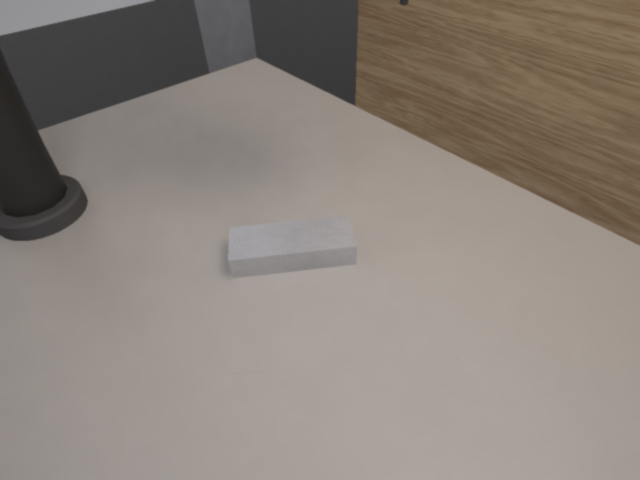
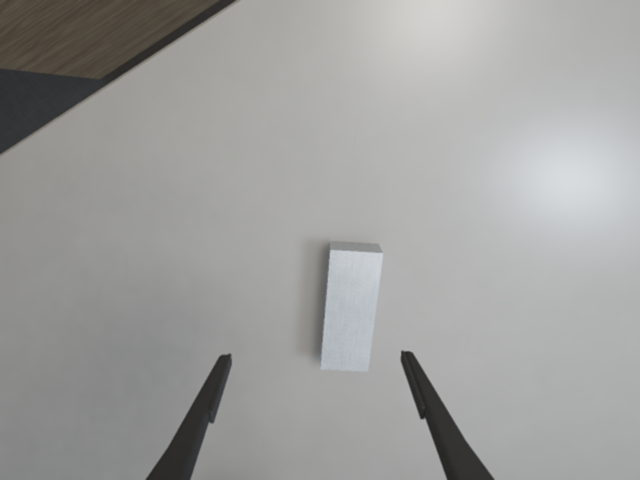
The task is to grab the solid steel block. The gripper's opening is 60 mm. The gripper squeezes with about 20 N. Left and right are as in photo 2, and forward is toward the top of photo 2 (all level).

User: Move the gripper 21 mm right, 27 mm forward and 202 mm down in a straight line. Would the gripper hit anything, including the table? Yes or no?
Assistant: No
